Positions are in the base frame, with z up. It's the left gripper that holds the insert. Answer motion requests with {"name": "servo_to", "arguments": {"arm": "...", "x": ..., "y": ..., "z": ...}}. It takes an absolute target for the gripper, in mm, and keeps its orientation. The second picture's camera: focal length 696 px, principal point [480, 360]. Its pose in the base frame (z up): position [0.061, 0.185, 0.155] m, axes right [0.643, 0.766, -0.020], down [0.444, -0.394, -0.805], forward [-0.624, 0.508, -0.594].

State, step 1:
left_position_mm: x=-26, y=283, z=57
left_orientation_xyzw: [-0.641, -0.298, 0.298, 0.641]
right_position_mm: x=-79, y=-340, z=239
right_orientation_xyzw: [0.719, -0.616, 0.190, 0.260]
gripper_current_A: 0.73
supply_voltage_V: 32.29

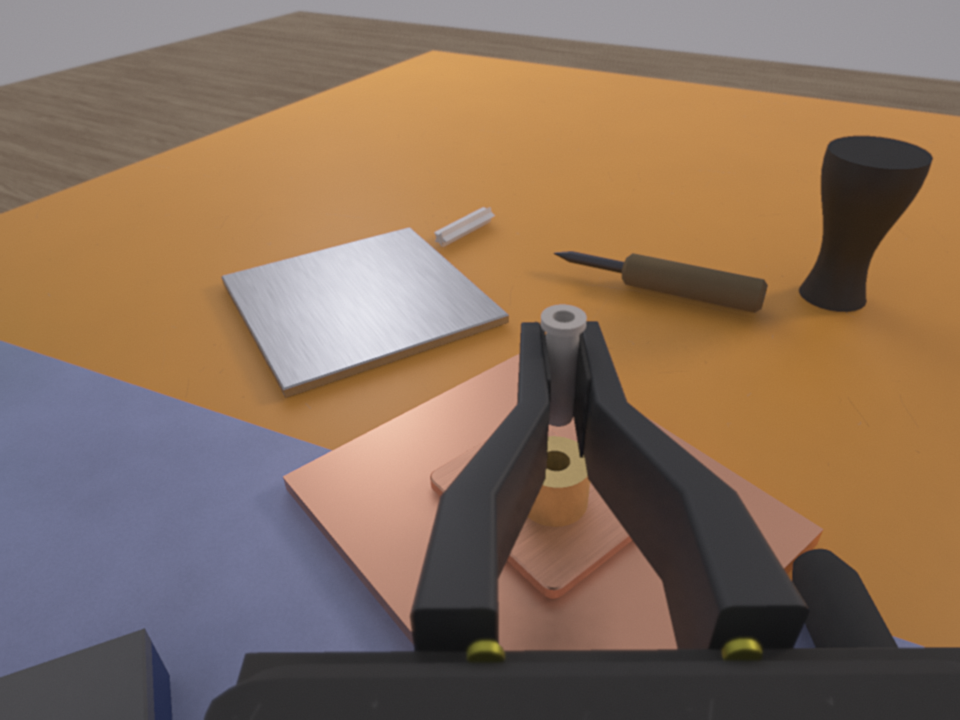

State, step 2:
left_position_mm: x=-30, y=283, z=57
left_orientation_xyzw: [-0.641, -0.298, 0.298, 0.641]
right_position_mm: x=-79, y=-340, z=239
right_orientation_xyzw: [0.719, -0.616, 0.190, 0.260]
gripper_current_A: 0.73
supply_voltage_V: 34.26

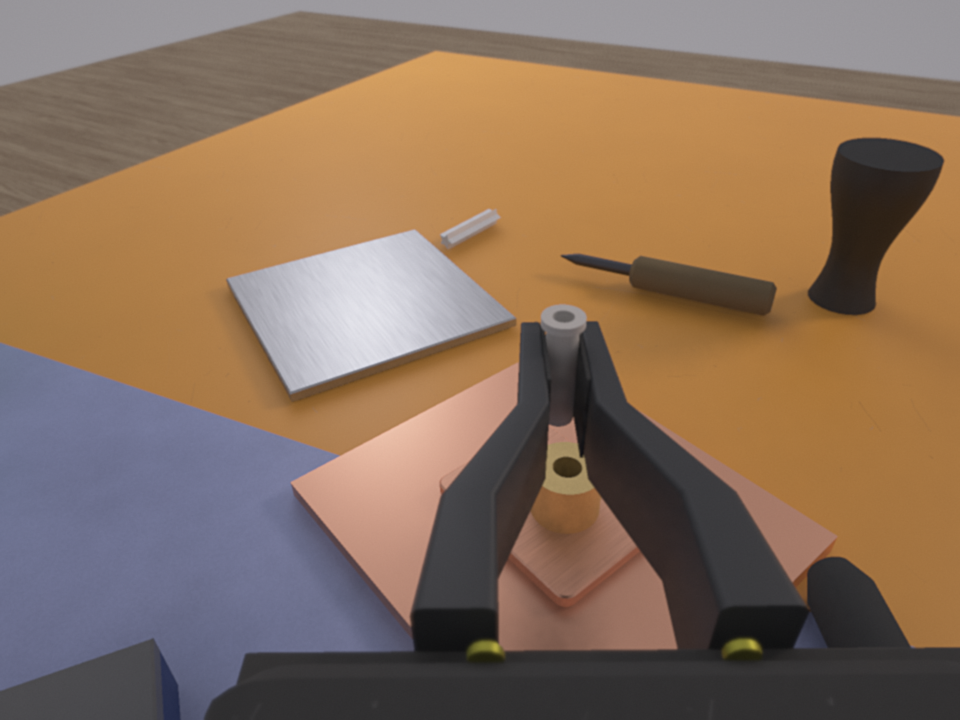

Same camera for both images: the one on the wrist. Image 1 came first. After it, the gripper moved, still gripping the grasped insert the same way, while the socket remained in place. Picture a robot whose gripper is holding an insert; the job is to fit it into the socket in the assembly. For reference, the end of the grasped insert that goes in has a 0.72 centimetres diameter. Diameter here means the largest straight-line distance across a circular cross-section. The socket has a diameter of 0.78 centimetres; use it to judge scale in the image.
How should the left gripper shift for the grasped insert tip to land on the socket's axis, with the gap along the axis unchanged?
{"name": "servo_to", "arguments": {"arm": "left", "x": -30, "y": 288, "z": 57}}
